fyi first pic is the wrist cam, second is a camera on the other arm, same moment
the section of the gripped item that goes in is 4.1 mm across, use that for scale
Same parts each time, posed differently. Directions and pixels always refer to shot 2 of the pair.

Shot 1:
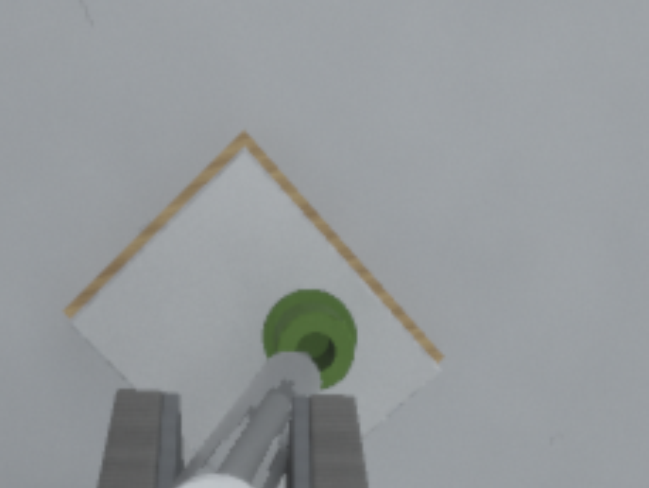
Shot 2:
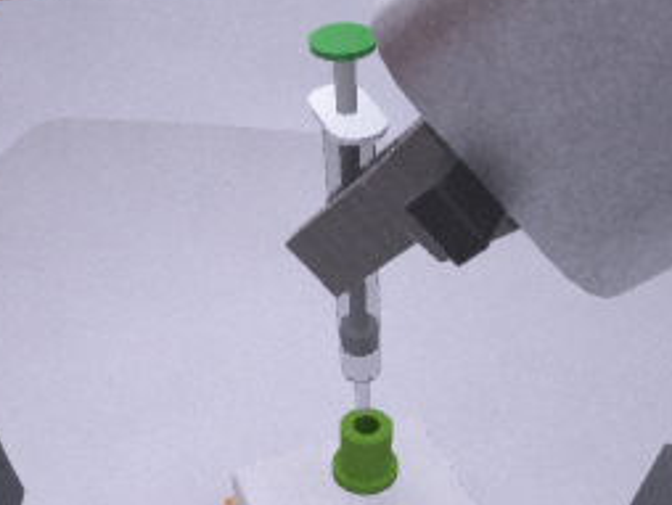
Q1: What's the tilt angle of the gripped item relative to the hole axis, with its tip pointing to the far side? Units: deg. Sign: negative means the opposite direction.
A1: 9.7
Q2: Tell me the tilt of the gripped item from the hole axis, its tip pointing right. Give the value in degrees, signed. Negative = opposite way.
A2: 2.9
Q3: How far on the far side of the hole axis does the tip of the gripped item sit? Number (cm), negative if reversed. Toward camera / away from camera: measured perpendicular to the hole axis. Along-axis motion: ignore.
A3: -0.26
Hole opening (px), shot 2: x=366, y=425
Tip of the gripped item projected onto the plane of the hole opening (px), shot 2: x=362, y=431

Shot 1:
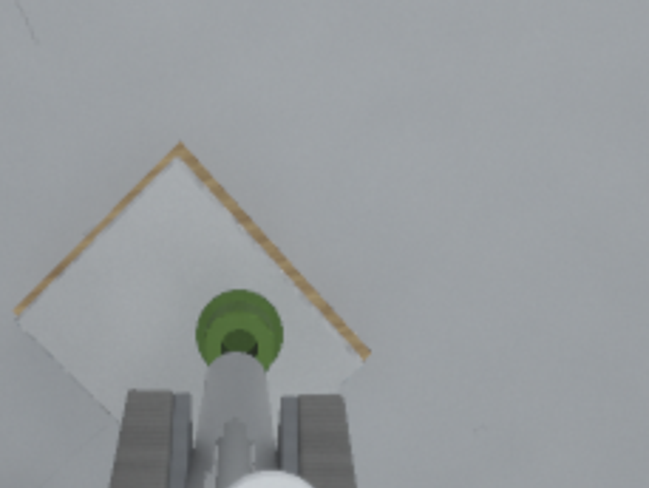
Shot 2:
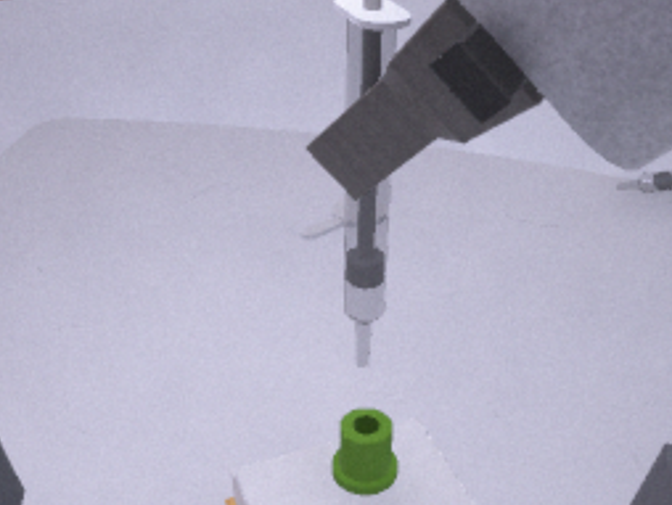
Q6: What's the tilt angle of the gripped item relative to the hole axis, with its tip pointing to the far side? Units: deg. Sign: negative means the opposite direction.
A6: 0.0
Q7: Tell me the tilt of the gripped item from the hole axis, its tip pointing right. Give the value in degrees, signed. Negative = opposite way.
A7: 0.0
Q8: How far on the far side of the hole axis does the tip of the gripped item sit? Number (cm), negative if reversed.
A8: 0.01
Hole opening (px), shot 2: x=366, y=425
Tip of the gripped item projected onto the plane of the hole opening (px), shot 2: x=360, y=424

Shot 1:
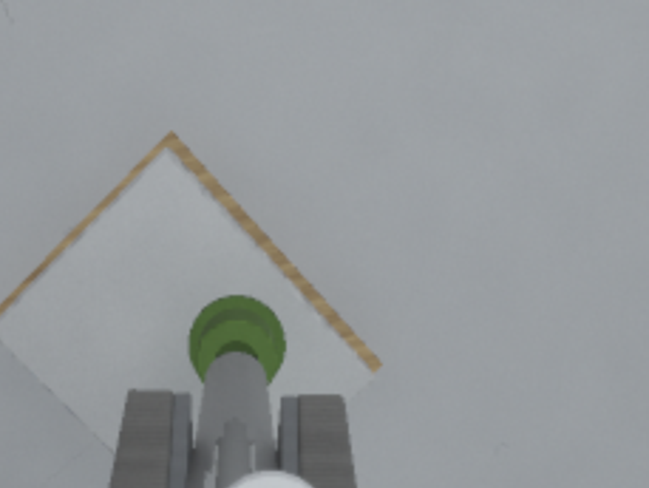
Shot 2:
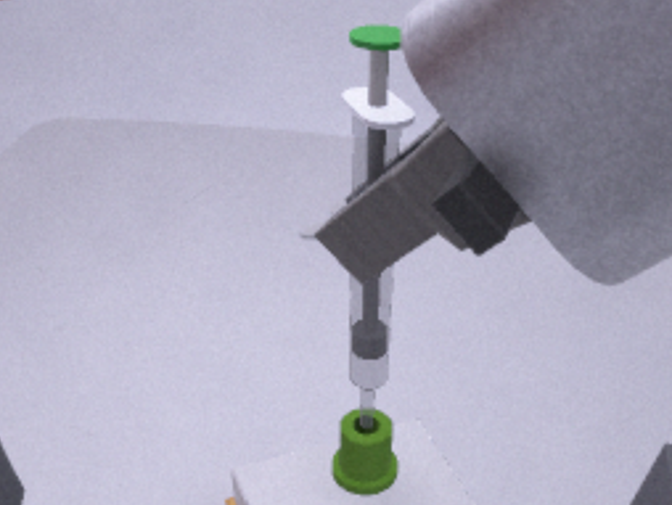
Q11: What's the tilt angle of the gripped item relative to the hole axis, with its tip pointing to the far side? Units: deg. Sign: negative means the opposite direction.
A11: 0.0
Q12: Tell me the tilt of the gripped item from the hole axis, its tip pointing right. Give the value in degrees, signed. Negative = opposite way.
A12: 0.0
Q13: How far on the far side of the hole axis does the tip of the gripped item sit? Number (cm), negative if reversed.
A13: 0.00
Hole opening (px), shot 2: x=366, y=425
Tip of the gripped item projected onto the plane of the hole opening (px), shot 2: x=366, y=425
